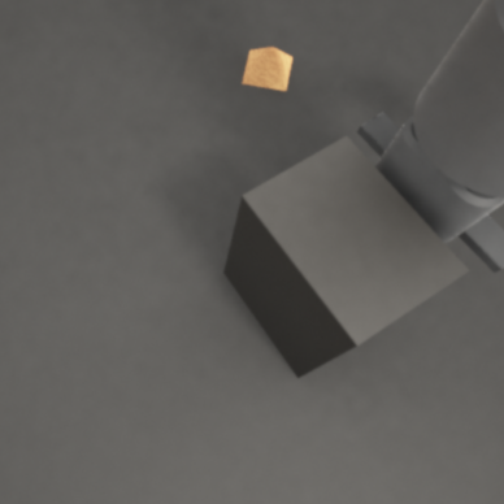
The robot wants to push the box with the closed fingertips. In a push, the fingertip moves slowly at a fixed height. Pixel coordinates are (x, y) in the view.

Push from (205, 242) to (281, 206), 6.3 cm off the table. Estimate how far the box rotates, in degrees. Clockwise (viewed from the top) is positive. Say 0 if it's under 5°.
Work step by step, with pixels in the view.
In the view, it goes mostly right.
The center of mass is at (319, 272). Projected to the push's height, it's at (329, 260).
The push's line passes above the center of mass.
Pushing right, above the center of mass, turns it clockwise.
Answer: 30
